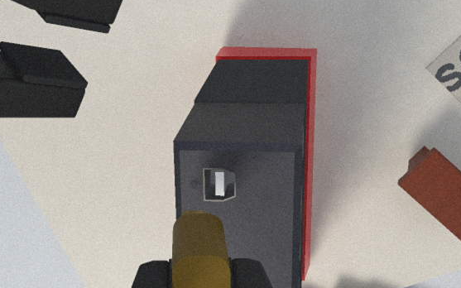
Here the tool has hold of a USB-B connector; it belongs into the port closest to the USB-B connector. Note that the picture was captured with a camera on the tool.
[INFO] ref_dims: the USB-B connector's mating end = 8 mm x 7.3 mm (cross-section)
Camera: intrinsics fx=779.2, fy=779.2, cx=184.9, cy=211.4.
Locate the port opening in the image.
(219,184)

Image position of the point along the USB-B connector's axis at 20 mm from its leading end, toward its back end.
(199,252)

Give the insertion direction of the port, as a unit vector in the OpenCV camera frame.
[0.15, -0.37, 0.92]

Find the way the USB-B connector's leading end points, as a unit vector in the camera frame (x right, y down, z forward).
[-0.01, -0.30, 0.96]

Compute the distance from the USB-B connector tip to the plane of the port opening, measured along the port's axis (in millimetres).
8.7

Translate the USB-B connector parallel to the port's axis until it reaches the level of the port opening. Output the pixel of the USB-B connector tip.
(201,212)

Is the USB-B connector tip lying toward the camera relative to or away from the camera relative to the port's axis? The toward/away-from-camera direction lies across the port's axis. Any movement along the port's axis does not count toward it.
away

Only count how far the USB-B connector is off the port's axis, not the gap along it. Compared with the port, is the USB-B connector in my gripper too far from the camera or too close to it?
It's too far from the camera.

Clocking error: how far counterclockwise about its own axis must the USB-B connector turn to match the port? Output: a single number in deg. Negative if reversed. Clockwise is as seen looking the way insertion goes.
0.0

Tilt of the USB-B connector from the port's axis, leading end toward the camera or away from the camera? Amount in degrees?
7.5° away

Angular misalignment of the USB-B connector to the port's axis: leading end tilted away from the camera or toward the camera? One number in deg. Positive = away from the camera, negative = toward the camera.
7.5

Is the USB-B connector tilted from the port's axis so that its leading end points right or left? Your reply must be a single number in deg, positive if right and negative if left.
-7.2

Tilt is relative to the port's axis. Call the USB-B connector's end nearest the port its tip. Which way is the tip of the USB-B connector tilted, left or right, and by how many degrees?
Left, 7.2 degrees
